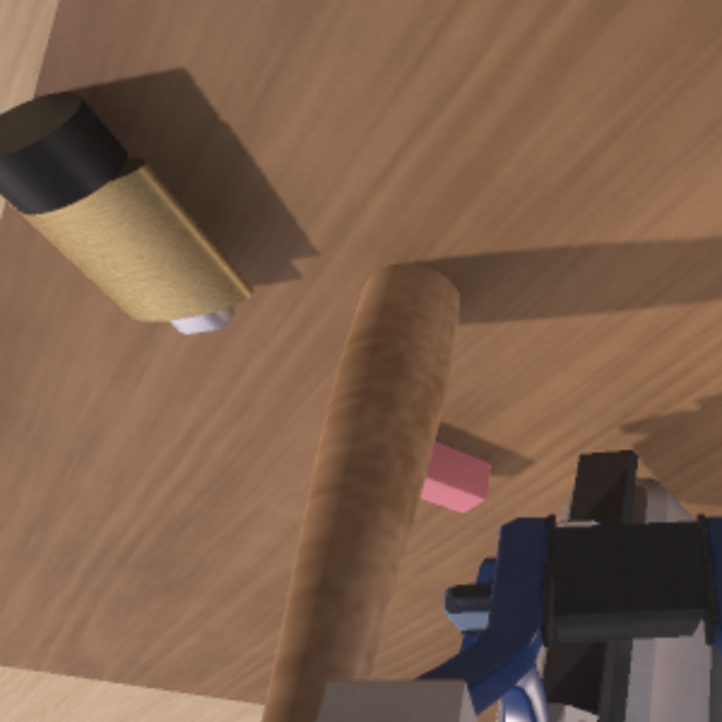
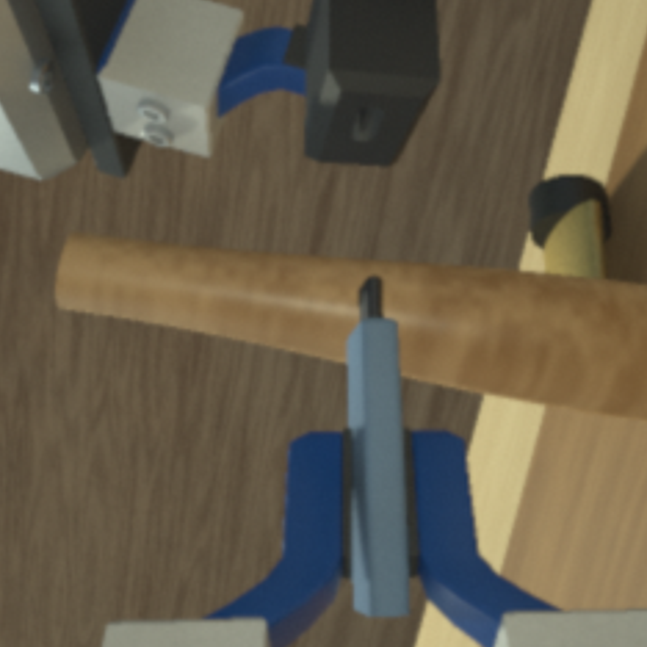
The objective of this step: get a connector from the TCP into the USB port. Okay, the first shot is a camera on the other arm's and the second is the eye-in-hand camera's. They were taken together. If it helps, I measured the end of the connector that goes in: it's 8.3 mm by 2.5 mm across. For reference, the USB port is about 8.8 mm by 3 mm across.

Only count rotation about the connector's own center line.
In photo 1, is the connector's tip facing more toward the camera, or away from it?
toward
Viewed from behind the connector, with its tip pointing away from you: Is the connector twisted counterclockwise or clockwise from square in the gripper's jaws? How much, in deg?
clockwise, 10°
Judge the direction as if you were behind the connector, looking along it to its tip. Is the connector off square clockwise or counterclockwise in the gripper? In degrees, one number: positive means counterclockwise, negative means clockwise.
-10
